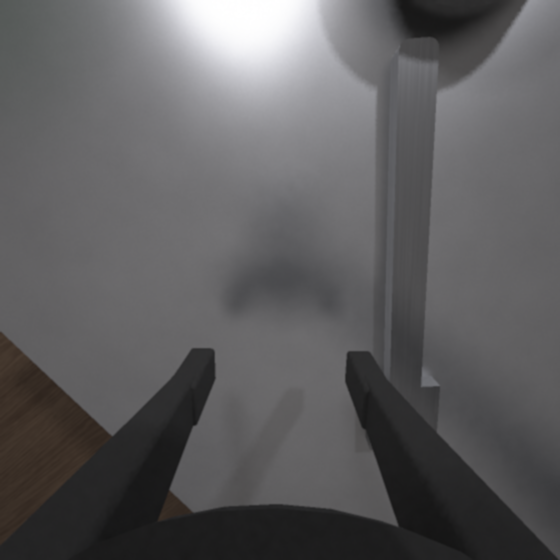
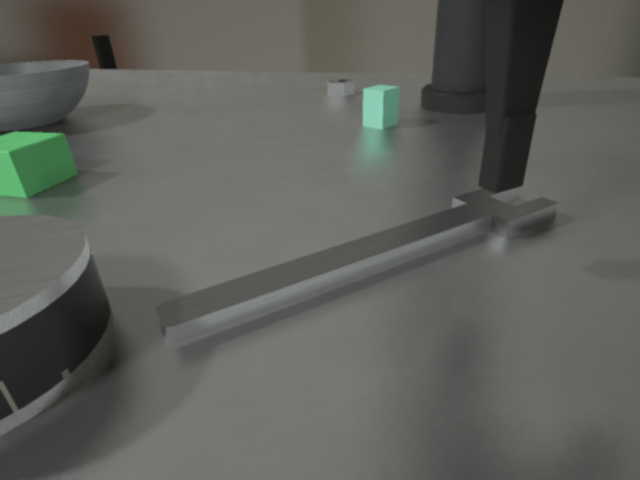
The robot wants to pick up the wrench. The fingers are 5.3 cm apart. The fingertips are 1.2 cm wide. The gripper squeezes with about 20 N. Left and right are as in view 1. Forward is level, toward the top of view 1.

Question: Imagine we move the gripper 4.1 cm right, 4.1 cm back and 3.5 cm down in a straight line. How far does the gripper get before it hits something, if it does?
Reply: About 5.8 cm
